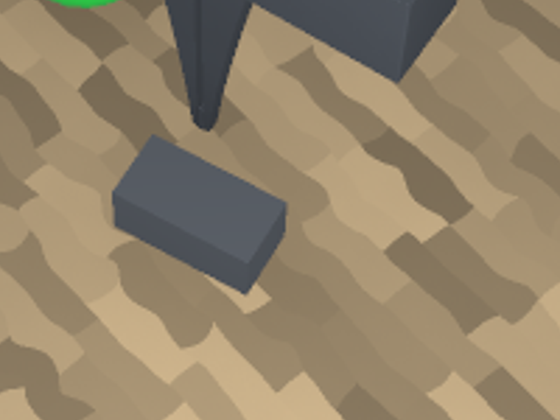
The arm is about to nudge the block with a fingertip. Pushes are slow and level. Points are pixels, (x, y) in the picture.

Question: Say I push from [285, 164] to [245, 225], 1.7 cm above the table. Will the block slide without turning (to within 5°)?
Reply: No.
